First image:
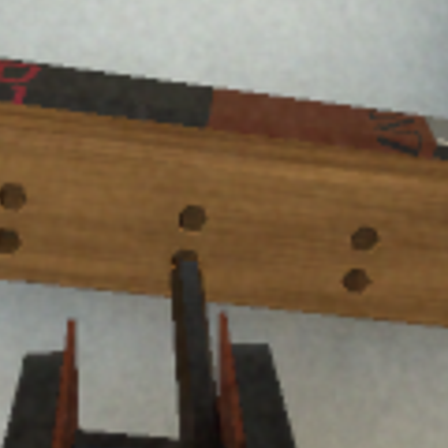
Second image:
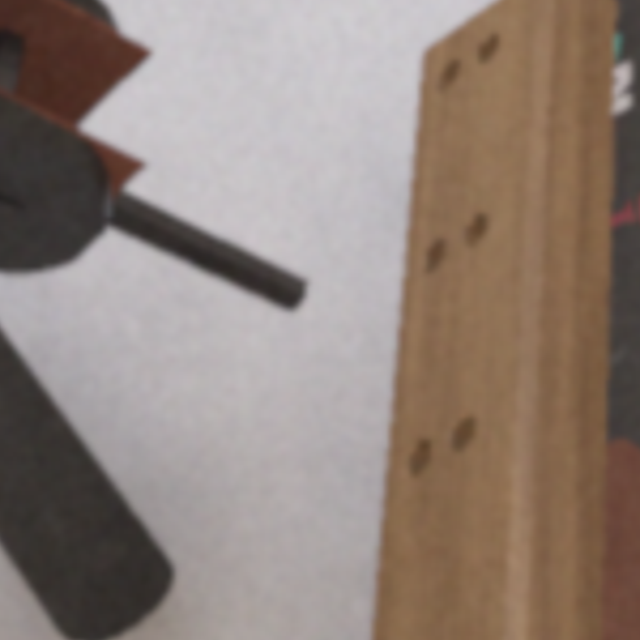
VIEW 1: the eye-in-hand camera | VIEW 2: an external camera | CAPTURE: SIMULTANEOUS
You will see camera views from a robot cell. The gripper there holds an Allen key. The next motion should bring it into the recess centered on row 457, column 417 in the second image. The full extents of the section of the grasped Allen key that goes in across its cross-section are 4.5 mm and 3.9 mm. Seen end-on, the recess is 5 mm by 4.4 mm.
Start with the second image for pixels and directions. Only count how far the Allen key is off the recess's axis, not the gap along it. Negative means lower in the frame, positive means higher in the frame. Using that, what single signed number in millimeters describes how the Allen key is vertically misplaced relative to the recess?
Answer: +10.7 mm

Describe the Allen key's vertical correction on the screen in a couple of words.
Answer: Move it down

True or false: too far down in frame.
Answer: False

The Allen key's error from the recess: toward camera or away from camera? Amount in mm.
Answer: Toward camera, 8.8 mm.

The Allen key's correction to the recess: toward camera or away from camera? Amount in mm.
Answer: Away from camera, 8.8 mm.

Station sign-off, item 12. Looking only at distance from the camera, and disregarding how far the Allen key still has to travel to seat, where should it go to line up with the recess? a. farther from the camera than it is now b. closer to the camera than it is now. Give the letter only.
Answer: a
